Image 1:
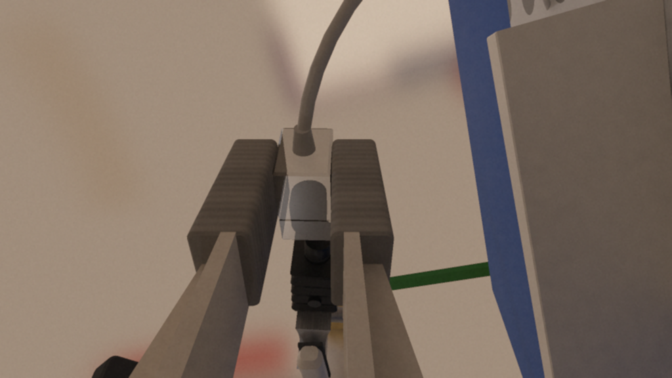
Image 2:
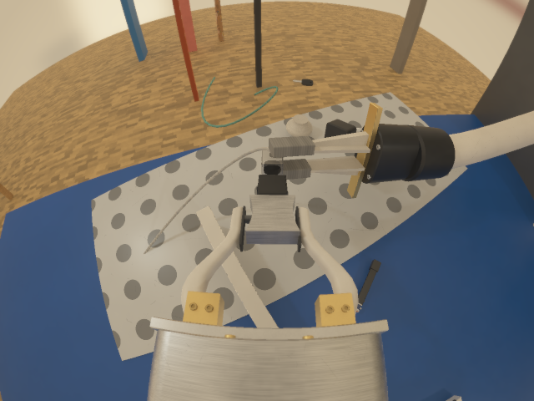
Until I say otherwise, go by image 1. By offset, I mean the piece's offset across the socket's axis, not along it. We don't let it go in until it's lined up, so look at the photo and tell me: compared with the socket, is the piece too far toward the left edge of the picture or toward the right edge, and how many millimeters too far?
Toward the right edge, 2.2 mm
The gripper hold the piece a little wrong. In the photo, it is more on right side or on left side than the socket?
Right side
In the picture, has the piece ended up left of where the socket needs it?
No
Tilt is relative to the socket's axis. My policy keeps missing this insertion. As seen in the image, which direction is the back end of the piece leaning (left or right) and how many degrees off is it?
Left, 3.8 degrees
